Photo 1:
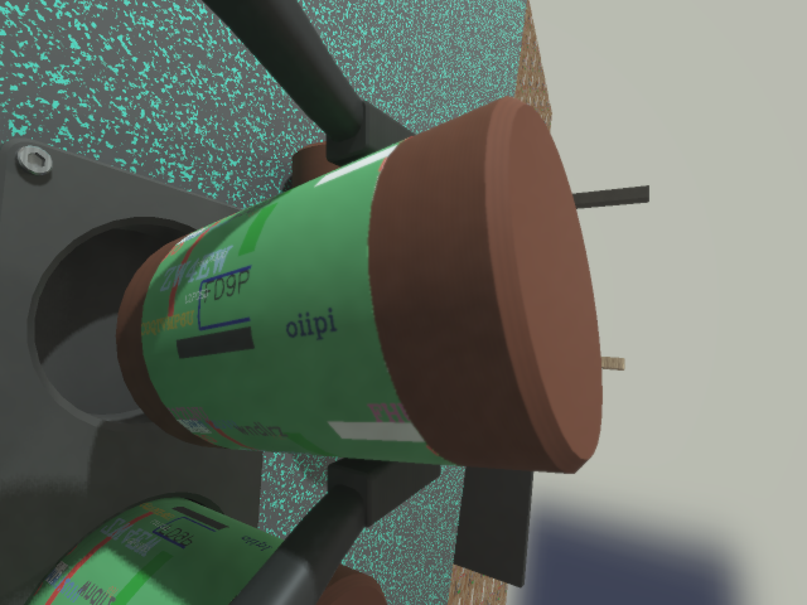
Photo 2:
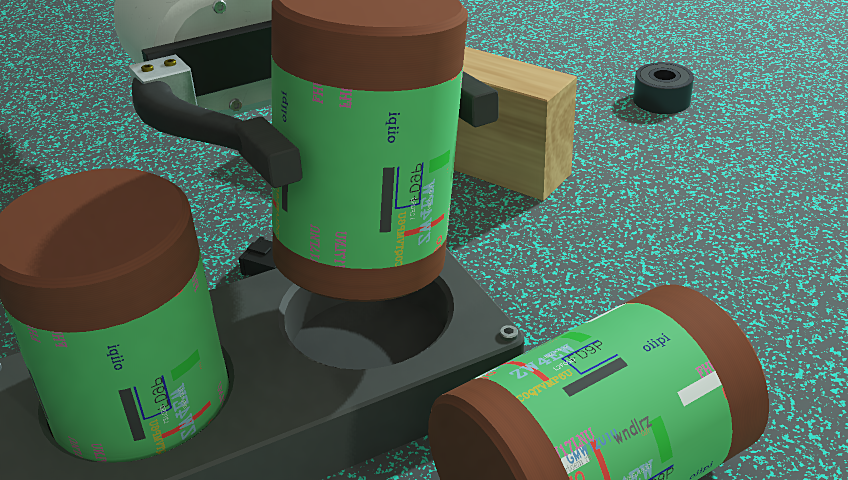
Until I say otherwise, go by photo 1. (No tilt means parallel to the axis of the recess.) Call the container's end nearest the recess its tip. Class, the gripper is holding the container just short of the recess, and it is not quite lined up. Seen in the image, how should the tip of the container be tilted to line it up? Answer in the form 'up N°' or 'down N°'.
up 9°
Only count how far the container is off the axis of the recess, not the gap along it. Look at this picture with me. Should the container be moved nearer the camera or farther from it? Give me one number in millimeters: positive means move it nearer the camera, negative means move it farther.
+4.2 mm
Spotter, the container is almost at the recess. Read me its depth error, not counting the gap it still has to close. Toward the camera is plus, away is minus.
-4.2 mm
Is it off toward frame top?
No
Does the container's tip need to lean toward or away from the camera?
It needs to lean toward the camera.
